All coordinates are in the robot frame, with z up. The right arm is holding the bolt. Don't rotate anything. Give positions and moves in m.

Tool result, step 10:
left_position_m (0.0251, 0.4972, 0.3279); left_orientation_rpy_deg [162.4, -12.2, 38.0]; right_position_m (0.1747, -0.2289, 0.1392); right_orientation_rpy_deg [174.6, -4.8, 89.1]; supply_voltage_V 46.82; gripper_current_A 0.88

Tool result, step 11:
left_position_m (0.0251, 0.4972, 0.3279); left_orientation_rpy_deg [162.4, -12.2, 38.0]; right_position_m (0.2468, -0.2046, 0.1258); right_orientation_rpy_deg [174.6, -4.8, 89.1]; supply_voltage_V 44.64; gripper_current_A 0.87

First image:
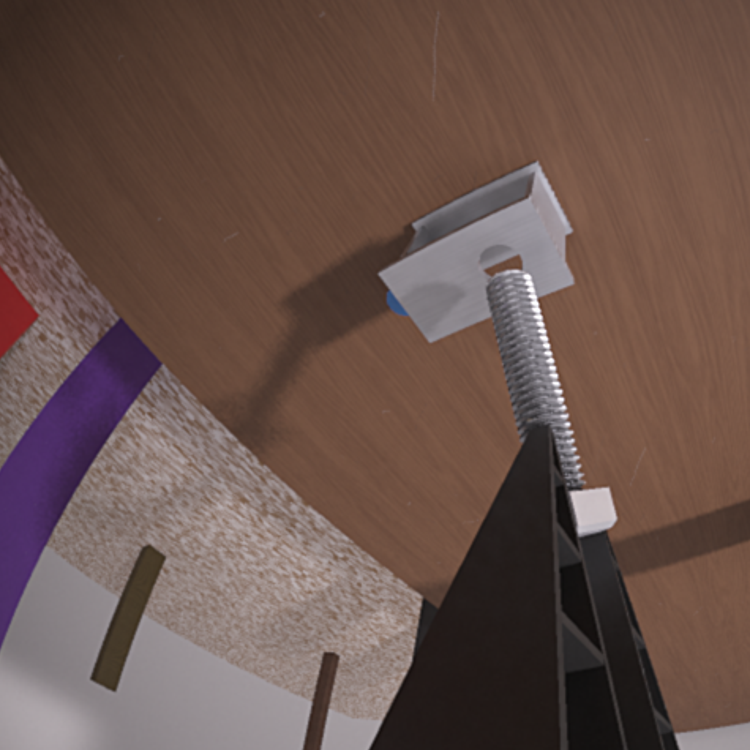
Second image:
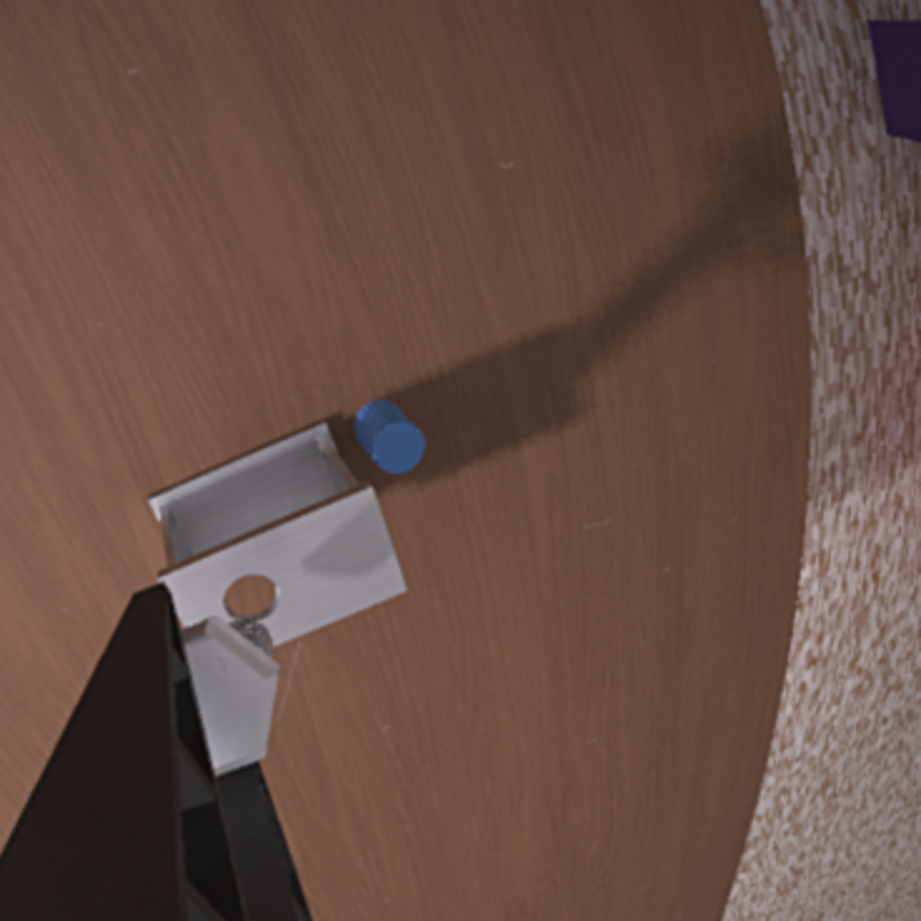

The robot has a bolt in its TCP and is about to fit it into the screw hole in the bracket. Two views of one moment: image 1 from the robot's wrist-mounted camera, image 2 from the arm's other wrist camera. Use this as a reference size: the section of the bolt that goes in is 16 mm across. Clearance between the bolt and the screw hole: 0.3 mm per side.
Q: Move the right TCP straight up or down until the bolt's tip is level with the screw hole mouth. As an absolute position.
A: (0.2468, -0.2046, 0.1067)

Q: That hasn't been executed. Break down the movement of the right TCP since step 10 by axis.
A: (0.0721, 0.0243, -0.0134)

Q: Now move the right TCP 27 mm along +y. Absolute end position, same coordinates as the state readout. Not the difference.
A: (0.2468, -0.1776, 0.1258)
